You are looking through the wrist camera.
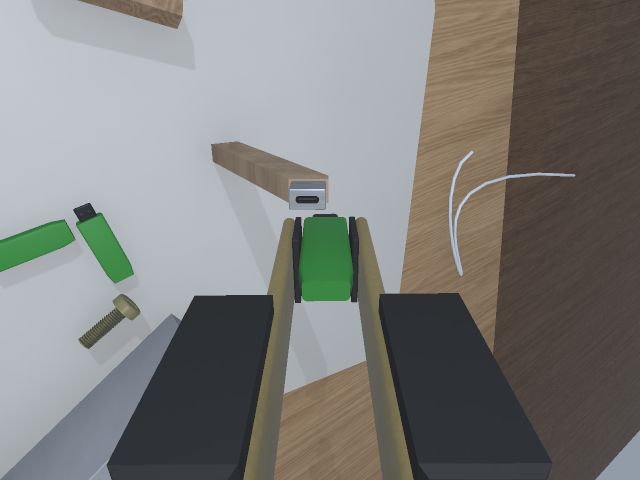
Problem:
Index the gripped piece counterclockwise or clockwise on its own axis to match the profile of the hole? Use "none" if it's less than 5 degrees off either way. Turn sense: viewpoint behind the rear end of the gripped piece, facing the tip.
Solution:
none
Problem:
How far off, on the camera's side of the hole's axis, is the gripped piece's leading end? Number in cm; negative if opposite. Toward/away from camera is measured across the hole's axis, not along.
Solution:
0.17
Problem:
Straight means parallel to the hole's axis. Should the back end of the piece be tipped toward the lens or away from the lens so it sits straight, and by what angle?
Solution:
Toward the lens, 1.6°
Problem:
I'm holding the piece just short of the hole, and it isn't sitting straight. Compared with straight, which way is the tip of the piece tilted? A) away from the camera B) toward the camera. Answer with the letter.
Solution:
B
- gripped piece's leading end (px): (325, 217)
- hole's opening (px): (307, 199)
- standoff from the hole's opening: 2.17 cm
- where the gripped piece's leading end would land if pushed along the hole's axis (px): (325, 196)
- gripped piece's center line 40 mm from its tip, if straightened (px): (323, 276)
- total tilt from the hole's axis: 1.8 degrees
